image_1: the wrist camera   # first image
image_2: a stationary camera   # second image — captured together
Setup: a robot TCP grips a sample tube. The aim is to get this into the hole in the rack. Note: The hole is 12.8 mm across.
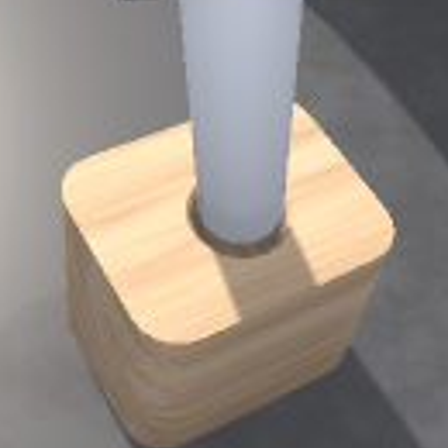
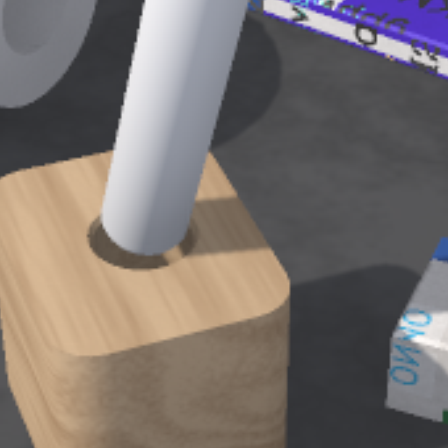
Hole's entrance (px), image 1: [239, 213]
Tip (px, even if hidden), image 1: [241, 207]
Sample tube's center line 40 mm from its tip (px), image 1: [241, 26]
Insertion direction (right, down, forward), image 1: [-0.13, 0.64, 0.76]
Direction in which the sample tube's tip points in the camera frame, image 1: [0.00, 0.45, 0.89]
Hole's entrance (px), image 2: [143, 234]
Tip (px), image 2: [143, 225]
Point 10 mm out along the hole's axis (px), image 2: [140, 170]
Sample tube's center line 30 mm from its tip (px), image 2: [184, 49]
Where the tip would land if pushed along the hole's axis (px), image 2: [143, 233]
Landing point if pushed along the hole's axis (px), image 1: [239, 213]
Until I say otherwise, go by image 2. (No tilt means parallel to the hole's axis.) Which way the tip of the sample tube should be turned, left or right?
It should be turned to the right.
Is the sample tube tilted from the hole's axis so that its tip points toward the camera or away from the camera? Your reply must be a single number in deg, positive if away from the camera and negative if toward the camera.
10
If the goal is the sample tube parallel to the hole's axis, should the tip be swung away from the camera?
No
